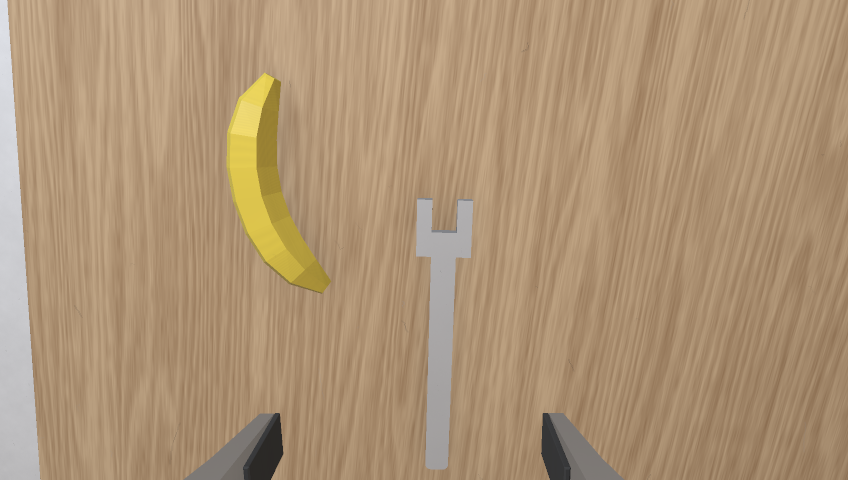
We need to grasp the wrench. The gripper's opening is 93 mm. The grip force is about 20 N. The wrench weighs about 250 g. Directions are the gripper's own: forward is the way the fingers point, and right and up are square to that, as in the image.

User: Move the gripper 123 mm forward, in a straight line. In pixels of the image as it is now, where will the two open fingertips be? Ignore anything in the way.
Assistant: [345, 312] and [497, 311]

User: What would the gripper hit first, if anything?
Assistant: Nothing

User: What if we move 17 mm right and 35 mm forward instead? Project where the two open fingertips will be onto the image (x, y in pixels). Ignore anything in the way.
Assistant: [348, 383] and [564, 383]

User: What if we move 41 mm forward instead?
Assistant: [310, 378] and [521, 377]
